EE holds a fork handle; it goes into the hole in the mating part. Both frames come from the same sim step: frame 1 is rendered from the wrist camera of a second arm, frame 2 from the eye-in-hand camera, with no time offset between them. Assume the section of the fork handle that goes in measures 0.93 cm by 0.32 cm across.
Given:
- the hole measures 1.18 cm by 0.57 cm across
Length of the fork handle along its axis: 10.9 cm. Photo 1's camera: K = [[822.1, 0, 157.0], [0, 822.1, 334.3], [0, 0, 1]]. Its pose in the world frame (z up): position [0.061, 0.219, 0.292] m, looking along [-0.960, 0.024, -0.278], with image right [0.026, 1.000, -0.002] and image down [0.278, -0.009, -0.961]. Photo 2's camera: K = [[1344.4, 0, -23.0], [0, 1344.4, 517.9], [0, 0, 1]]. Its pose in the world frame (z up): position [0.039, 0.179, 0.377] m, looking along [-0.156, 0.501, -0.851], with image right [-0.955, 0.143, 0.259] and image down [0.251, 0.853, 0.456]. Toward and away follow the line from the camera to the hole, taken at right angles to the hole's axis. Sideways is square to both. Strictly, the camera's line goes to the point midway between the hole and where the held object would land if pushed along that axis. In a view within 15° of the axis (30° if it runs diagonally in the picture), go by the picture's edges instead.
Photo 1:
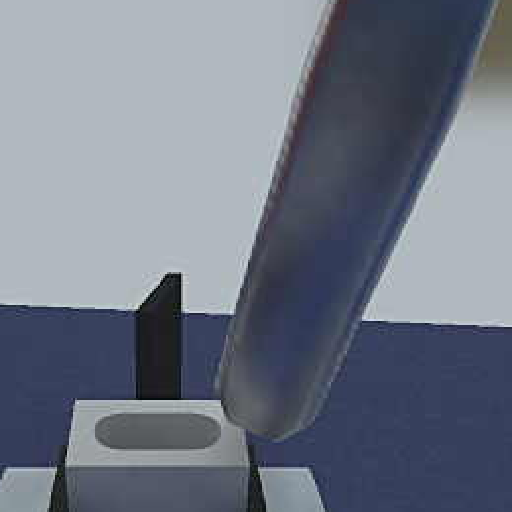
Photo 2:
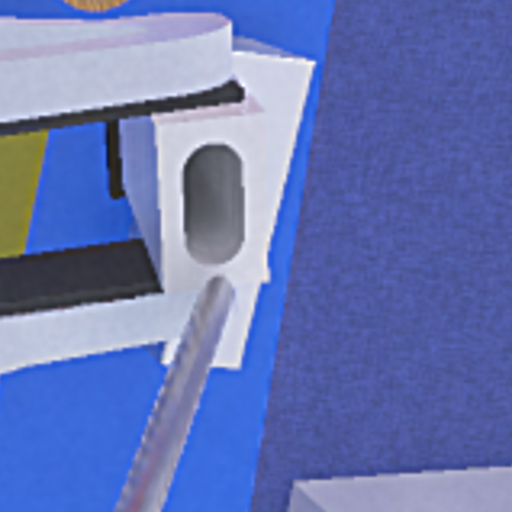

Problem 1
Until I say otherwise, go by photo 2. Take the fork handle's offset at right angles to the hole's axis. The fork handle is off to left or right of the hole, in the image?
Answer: Left
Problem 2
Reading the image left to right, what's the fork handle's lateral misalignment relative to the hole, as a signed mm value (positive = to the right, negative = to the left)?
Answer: -4 mm
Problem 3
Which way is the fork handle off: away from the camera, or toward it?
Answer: away
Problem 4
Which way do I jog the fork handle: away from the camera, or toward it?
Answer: toward
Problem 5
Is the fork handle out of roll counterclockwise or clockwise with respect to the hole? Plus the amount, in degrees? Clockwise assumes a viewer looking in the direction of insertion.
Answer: 22° clockwise
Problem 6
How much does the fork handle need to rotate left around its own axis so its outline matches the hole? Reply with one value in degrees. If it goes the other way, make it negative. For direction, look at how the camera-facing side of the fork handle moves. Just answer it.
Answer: 22
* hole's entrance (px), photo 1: x=157, y=430
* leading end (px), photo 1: x=254, y=425
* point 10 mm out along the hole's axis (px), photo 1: x=157, y=337
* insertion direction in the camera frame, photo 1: [0.00, 0.86, 0.51]
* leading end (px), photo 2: x=213, y=299
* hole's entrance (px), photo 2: x=213, y=205
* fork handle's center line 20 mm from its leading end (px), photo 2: x=172, y=412
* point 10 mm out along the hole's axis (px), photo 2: x=233, y=240
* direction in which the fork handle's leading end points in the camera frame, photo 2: [0.31, -0.60, 0.74]
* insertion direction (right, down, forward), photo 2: [-0.02, -0.50, 0.87]
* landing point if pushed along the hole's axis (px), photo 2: x=212, y=296
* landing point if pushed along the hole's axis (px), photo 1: x=254, y=433
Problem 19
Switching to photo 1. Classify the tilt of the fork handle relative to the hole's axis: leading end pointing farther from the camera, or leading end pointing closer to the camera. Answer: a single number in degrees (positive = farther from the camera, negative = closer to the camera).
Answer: 19
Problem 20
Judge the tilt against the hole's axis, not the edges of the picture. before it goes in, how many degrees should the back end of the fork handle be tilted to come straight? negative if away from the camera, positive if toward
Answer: -19°
